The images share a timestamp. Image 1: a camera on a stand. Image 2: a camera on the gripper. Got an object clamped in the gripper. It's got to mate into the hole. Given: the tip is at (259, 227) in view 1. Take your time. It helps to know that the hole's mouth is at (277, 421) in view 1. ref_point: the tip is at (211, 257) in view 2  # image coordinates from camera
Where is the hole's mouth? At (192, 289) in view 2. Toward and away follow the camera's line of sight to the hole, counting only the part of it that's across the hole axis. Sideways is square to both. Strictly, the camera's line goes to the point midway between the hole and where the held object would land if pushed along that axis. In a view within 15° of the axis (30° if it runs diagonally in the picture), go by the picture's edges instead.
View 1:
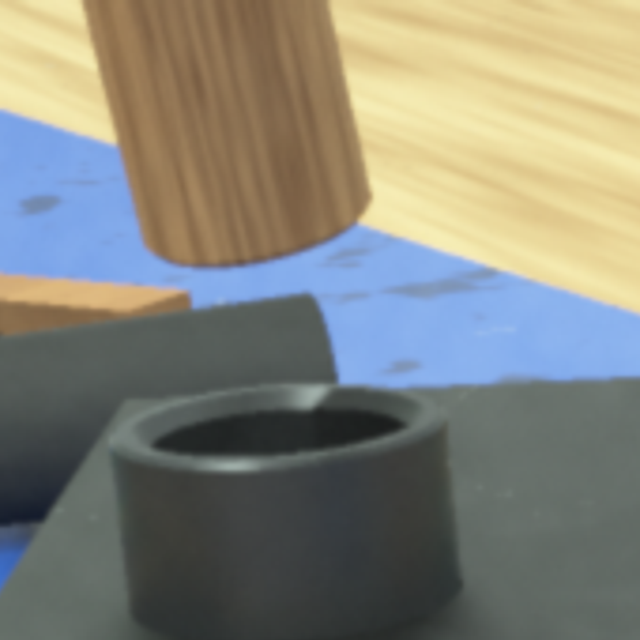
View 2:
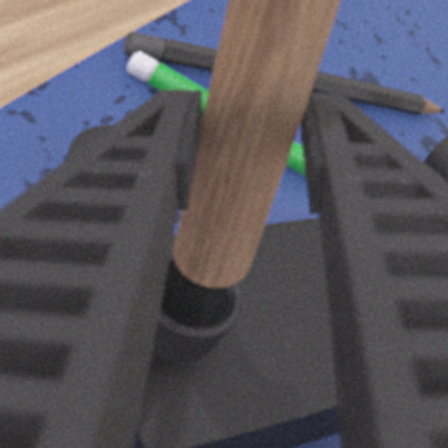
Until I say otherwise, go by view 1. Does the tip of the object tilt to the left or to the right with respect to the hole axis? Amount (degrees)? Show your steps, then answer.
Tip at (259, 227)
10 mm back along its center line: (221, 69)
If it were straight, that would be at (241, 61)
The difference has a component of 20.9 px to the left
At about 16.72 px/mm, that's 20.9 / 16.72 = 1.2 mm
Its upper end leans asin(1.2 / 10) = 7° that way, so its tip points to the right
=> Right, 7 deg
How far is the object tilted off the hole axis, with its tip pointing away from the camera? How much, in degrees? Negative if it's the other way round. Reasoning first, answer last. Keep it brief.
If it were straight, the object would be seen about 79° from end-on
It's seen about 71° from end-on
Its upper end leans 79 - 71 = 8° nearer to the camera, so its tip points further from the camera
=> 8
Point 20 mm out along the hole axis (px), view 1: (242, 95)
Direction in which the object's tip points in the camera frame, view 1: [0.15, 0.82, 0.55]
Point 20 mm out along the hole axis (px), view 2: (230, 231)
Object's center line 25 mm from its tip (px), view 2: (239, 162)
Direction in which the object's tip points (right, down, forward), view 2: [-0.13, 0.69, 0.71]
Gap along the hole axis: 12.2 mm
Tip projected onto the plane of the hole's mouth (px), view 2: (190, 290)
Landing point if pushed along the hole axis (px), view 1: (280, 424)
